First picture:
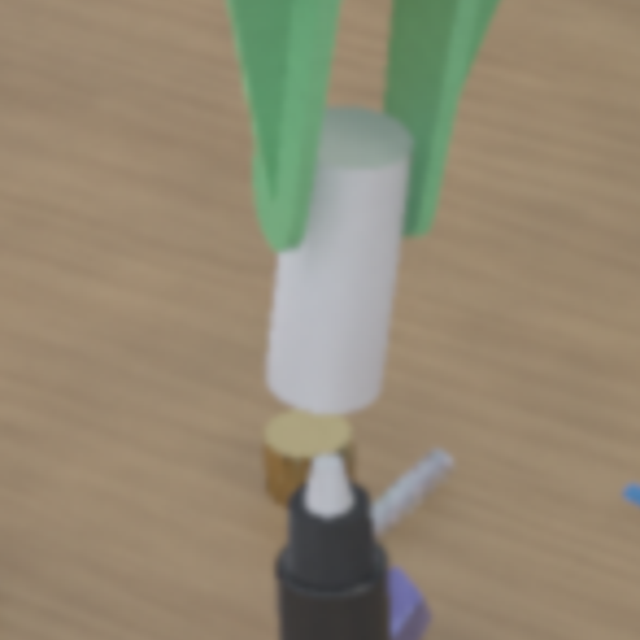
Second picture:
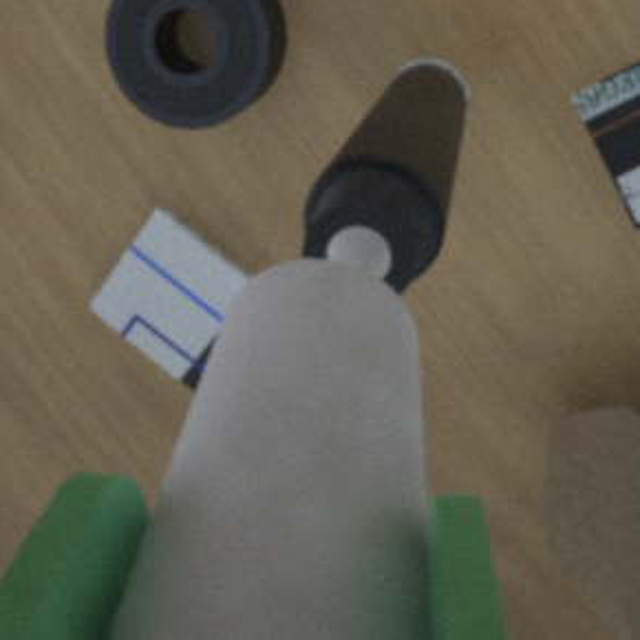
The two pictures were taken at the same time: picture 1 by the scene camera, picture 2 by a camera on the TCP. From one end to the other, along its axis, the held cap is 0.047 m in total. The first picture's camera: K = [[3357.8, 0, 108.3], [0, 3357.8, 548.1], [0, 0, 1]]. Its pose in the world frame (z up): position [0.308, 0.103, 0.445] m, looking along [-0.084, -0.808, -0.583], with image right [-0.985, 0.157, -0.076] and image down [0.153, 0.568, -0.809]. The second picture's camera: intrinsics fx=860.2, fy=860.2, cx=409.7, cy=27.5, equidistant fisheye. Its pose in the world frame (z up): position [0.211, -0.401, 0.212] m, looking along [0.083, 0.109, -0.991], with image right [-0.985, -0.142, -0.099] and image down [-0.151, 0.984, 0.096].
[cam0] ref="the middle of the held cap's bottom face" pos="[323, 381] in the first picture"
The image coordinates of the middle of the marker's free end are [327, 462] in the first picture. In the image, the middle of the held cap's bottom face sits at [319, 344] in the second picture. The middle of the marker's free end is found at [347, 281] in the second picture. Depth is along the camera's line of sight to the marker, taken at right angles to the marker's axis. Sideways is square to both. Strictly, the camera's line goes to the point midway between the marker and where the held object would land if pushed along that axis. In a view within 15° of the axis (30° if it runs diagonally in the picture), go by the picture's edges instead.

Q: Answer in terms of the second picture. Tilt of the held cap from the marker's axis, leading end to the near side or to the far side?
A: Near side
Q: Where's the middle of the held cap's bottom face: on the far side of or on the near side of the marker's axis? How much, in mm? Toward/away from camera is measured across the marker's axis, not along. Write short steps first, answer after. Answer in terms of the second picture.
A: The second picture: leading end at [319, 344], marker at [347, 281]
The first picture: leading end at [323, 381], marker at [327, 462]
Let g be the gap along the axis, d the offset away from the second picture's camera, and s the offset to the right in the second picture
s ≈ 0.0 mm
In the second picture it looks 6.9 mm out along the axis: 0.41 g + 0.91 d = 6.9
In the first picture it looks 13.6 mm out along the axis: 0.82 g - 0.56 d - 0.04 s = 13.6
Solving: g = 16.6 mm, d = 0.1 mm
Final answer: 0.1 mm to the far side
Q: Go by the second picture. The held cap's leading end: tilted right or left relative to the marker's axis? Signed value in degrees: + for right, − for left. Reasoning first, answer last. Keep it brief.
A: Leading end at [319, 344]
30 mm back along its center line: [286, 563]
If it were straight, that would be at [233, 532]
The difference has a component of 60.7 px right
At about 14.9 px/mm, that's 60.7 / 14.9 = 4.1 mm
Its rear end leans asin(4.1 / 30) = 8° that way, so its leading end points left
Final answer: -8
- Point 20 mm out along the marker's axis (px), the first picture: [322, 363]
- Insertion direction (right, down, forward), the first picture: [0.08, 0.81, 0.58]
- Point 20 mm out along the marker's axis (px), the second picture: [312, 360]
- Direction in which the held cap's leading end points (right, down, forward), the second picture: [-0.01, -0.18, 0.98]
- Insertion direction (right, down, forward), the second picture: [0.10, -0.10, 0.99]
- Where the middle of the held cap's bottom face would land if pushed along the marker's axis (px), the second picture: [347, 281]
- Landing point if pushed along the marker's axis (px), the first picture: [327, 462]
